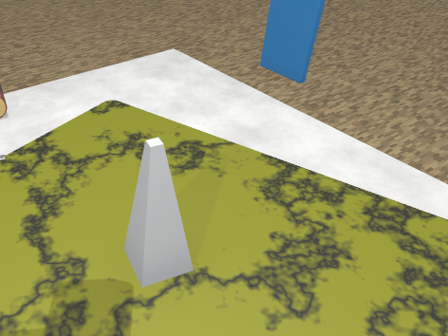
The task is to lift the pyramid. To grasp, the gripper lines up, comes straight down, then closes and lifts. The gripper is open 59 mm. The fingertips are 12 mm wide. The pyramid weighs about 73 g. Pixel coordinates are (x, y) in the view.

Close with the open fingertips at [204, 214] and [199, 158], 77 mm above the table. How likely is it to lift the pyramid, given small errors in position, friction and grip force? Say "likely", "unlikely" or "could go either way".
unlikely
